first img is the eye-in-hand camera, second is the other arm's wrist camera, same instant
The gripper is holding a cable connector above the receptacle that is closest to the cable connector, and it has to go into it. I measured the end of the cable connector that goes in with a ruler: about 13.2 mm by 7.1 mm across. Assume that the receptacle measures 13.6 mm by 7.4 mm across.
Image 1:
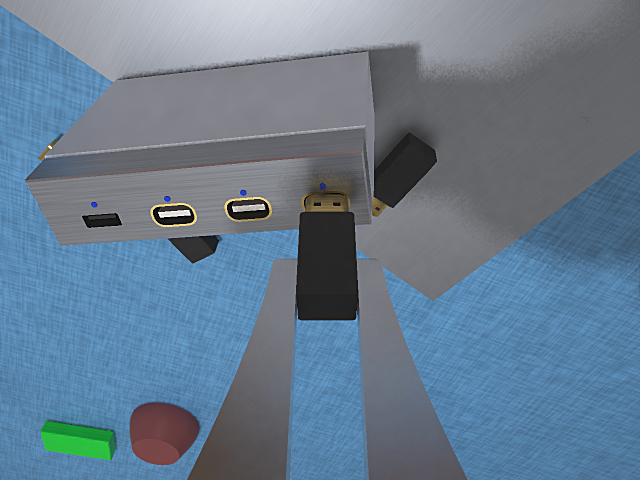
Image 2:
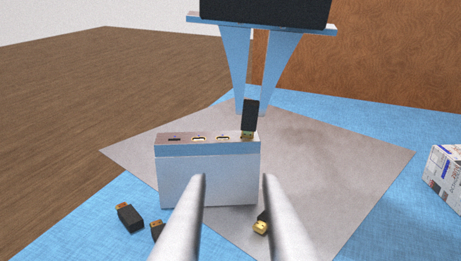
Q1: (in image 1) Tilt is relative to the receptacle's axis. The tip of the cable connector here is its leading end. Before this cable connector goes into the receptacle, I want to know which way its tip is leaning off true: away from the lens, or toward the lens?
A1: Toward the lens

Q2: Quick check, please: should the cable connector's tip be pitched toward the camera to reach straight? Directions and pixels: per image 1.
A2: No

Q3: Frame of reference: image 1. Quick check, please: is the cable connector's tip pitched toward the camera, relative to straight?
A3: Yes

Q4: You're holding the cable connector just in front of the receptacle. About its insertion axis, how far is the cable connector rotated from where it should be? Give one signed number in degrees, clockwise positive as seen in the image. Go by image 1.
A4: +8°

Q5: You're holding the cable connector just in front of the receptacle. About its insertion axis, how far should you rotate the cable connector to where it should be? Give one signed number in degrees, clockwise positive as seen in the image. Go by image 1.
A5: -8°

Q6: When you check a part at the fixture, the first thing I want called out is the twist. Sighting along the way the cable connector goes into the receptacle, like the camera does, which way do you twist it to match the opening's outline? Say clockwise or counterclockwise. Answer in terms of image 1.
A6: counterclockwise

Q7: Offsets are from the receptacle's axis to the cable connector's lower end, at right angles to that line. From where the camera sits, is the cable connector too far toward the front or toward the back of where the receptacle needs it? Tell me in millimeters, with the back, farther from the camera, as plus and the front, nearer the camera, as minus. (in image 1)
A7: -1.0 mm

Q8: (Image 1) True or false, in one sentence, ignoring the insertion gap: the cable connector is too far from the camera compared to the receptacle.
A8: False, it is not too far from the camera.

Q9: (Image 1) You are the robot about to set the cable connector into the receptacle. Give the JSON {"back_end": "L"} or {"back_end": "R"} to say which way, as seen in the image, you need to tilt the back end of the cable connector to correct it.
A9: {"back_end": "L"}

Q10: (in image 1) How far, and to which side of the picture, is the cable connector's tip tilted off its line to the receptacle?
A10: 5° to the left
